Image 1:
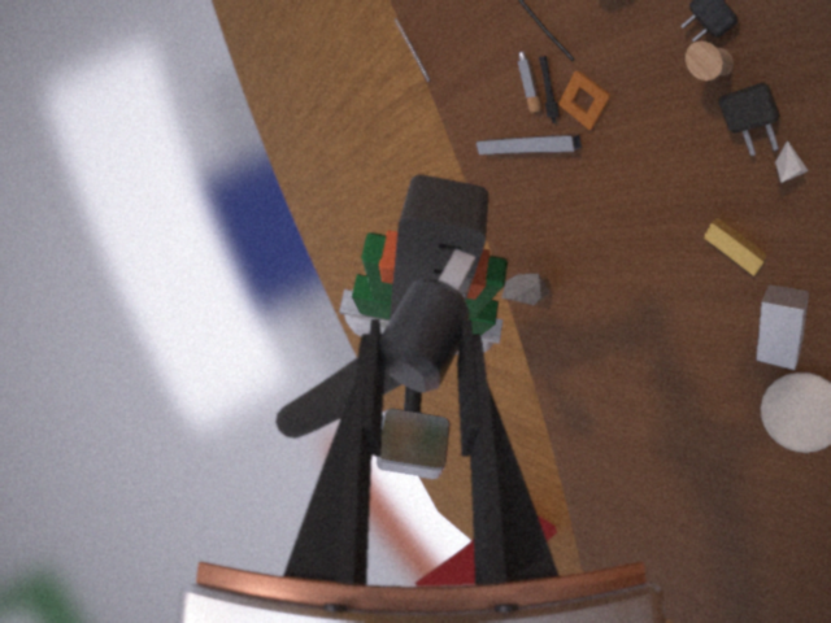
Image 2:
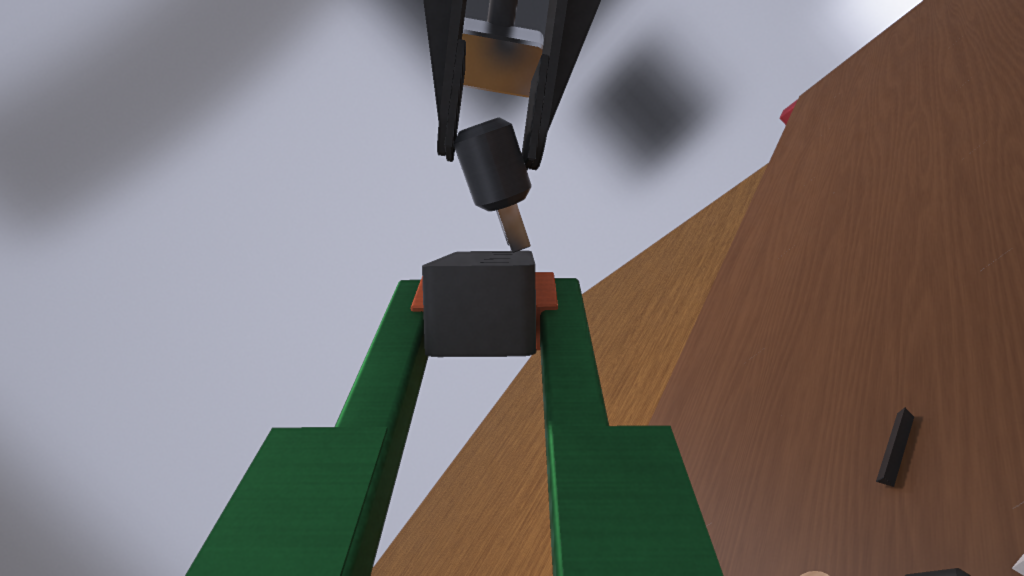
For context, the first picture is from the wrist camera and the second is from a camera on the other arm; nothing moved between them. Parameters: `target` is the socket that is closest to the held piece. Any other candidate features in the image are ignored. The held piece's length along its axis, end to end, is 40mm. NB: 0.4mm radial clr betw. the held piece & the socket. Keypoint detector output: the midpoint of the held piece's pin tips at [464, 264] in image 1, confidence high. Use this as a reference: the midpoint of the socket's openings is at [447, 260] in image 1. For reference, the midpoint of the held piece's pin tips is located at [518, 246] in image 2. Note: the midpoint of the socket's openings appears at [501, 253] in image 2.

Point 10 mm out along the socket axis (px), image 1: [443, 285]
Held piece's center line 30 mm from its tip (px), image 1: [421, 345]
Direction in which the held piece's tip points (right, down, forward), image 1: [0.46, -0.81, 0.38]
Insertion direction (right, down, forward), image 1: [0.15, -0.81, 0.56]
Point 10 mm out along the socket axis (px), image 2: [501, 222]
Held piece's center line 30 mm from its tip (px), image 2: [488, 156]
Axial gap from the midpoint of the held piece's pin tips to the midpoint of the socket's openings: 2.2 mm
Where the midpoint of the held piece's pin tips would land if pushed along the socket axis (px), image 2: [518, 252]
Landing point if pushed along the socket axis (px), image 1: [465, 259]
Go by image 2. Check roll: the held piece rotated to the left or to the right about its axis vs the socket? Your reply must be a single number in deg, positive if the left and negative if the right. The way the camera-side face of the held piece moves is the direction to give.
-7
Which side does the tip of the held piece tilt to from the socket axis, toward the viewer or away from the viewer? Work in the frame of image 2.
Away
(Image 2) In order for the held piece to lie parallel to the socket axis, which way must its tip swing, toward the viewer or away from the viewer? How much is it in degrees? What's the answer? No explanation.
Toward, 10 degrees
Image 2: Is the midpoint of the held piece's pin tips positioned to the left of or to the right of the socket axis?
Right
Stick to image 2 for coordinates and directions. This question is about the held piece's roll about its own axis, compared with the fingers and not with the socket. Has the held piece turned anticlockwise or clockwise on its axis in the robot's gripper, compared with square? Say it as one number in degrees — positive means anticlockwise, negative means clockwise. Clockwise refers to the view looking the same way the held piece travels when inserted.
3
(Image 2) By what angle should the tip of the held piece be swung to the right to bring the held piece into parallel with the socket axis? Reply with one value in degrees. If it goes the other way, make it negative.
-18
